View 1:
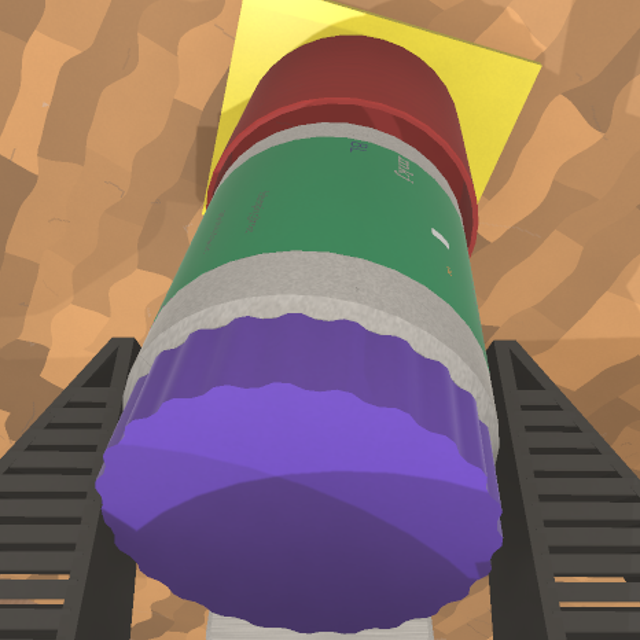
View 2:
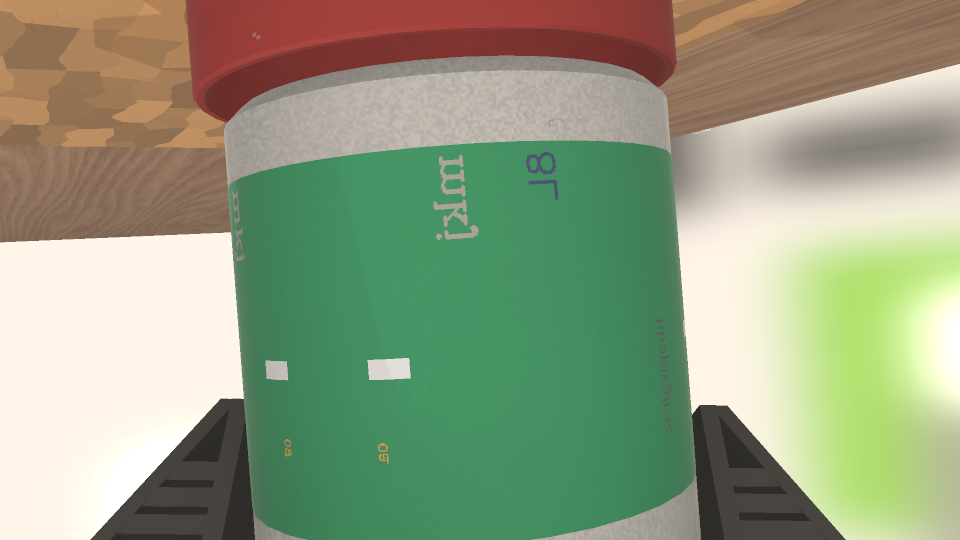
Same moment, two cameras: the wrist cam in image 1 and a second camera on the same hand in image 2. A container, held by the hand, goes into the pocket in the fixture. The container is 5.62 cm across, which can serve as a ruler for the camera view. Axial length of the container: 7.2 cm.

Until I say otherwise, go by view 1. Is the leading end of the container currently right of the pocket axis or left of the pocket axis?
left
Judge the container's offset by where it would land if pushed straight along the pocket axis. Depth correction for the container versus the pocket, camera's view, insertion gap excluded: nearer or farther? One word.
nearer
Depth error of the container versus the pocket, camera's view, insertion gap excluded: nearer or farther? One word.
farther
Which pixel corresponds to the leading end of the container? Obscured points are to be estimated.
(334, 235)
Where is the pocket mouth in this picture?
(339, 227)
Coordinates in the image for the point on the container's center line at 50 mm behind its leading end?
(312, 404)
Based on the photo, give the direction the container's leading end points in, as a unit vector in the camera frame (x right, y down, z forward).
[0.09, -0.54, 0.84]
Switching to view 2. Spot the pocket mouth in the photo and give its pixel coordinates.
(438, 98)
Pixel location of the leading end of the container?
(446, 110)
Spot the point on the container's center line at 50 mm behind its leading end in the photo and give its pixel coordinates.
(475, 490)
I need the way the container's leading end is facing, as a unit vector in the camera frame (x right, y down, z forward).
[-0.08, -1.00, 0.00]
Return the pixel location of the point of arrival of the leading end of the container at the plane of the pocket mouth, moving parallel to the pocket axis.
(445, 95)
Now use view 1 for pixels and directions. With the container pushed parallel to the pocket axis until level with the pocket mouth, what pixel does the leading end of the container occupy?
(335, 231)
